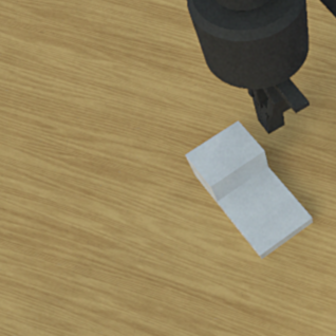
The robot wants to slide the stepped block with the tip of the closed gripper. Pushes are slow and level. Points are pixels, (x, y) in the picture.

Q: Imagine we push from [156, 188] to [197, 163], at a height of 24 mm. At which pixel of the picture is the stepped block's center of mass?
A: [239, 178]

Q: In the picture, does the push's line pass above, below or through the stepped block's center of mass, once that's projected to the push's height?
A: Above it

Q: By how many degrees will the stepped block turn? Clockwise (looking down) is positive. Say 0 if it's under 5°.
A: 11
